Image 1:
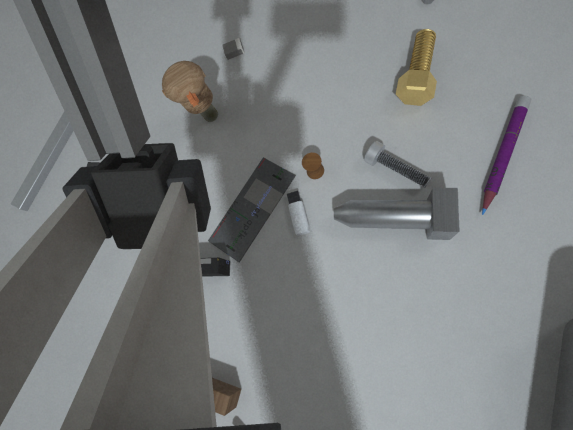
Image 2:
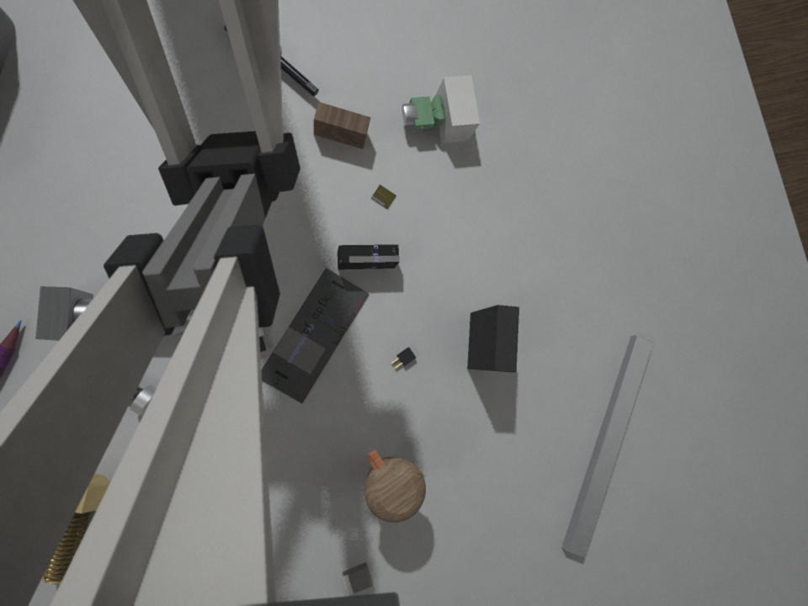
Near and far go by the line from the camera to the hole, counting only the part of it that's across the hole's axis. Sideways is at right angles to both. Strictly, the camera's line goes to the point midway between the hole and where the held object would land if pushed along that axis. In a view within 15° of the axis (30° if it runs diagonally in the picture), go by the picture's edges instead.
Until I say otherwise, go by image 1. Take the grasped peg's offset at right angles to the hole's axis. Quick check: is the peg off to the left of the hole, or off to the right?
It's off to the left.
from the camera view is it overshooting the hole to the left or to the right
to the left
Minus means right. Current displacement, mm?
3.8 mm
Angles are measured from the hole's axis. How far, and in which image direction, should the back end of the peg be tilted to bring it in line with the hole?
2° to the right
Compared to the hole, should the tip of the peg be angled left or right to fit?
Left.
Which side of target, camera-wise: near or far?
Far.
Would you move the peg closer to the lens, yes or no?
Yes
